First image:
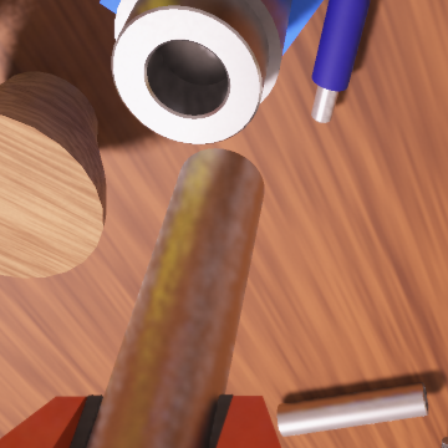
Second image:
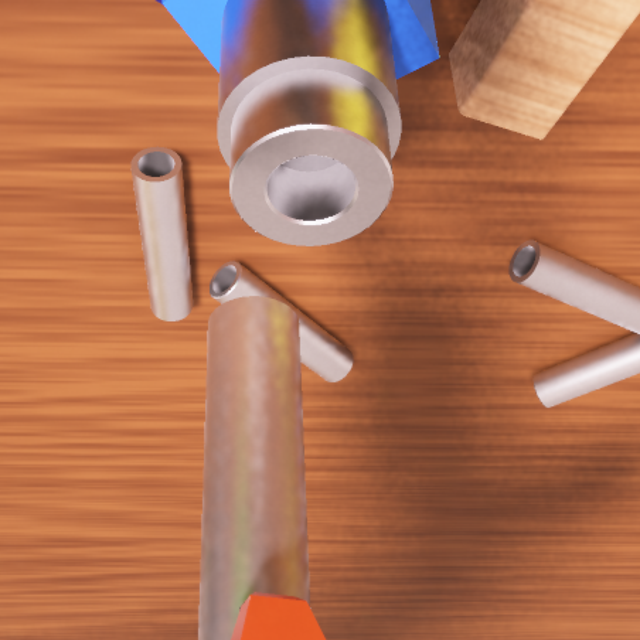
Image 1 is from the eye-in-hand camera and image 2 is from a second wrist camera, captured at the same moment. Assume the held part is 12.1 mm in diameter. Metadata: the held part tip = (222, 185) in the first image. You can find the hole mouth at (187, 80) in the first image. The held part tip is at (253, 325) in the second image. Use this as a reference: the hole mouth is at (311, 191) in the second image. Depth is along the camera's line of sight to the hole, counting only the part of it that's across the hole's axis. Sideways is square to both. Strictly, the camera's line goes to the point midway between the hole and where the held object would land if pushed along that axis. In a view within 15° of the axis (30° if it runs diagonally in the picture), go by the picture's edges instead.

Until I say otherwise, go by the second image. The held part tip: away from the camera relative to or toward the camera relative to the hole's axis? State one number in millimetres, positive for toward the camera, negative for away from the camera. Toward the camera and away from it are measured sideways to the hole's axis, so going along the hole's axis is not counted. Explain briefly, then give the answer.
The second image: tip at (253, 325), hole at (311, 191)
The first image: tip at (222, 185), hole at (187, 80)
Let g be the gap along the axis, d the offset away from the second image's camera, and s the offset to the right in the second image
s ≈ -8.1 mm
In the second image it looks 16.9 mm out along the axis: 0.69 g + 0.72 d + 0.03 s = 16.9
In the first image it looks 11.6 mm out along the axis: 0.49 g - 0.63 d - 0.6 s = 11.6
Solving: g = 19.9 mm, d = 4.8 mm
=> -4.8
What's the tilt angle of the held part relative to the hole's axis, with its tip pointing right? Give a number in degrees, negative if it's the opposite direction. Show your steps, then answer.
Tip at (253, 325)
30 mm back along its center line: (254, 532)
If it were straight, that would be at (251, 533)
The difference has a component of 2.7 px right
At about 8.75 px/mm, that's 2.7 / 8.75 = 0.3 mm
Its tail end leans asin(0.3 / 30) = 1° that way, so its tip points left
=> -1
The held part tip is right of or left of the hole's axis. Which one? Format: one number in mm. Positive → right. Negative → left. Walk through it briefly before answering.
Tip at (253, 325), hole at (311, 191)
Gap along the axis ≈ 19.9 mm
Pushed straight in, it lands at (254, 216)
Its miss has a component of 57.1 px left
Scale that way ≈ 7.05 px/mm
Offset = 57.1 / 7.05 = 8.1 mm
=> -8.1
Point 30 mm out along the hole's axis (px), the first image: (148, 190)
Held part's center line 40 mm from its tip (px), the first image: (166, 393)
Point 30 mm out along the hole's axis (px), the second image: (318, 366)
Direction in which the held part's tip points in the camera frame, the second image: [-0.02, -0.83, 0.56]
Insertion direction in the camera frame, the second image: [-0.01, -0.83, 0.55]
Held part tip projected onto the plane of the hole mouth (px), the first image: (238, 115)
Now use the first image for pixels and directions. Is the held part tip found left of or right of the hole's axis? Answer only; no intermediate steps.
Right
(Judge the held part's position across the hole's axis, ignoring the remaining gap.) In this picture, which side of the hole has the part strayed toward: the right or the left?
It has strayed toward the right.
